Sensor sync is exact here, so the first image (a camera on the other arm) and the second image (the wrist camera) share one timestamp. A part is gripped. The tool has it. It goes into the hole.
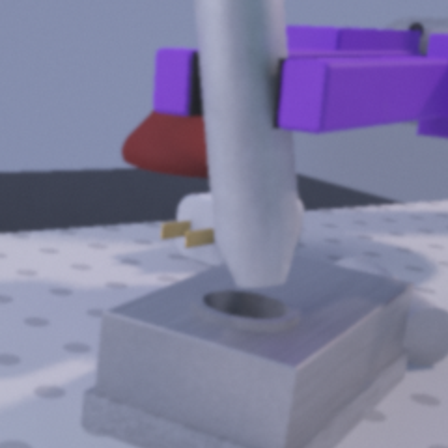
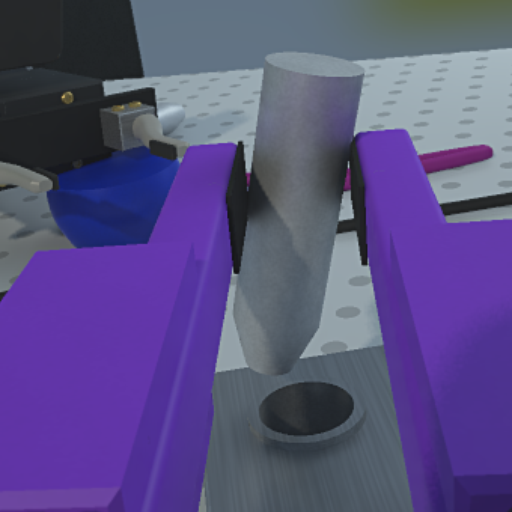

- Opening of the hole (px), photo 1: [245, 304]
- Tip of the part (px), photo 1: [261, 283]
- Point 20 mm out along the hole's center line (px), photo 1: [257, 221]
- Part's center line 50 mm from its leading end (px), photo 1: [242, 52]
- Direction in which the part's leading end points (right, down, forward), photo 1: [0.10, 0.99, 0.14]
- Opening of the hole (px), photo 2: [305, 407]
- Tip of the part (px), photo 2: [269, 362]
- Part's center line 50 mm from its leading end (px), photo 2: [303, 141]
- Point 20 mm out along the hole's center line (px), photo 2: [295, 325]
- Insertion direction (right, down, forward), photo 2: [0.15, 0.90, 0.42]
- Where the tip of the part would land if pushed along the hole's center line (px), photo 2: [273, 393]
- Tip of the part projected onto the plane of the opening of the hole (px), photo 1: [256, 318]

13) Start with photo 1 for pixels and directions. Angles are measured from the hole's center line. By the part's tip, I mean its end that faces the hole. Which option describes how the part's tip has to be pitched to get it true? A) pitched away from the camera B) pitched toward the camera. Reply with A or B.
A

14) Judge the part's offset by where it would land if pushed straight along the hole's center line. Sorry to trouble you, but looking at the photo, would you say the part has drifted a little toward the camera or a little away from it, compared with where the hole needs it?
toward

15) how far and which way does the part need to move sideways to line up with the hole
3 mm left

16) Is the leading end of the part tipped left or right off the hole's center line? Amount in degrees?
Right, 12 degrees

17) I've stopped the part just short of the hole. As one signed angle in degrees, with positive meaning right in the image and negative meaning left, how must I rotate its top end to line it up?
12°

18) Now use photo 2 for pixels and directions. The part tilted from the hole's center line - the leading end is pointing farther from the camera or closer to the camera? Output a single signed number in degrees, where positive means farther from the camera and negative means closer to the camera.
1

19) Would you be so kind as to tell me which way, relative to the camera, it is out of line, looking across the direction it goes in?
Away from the camera
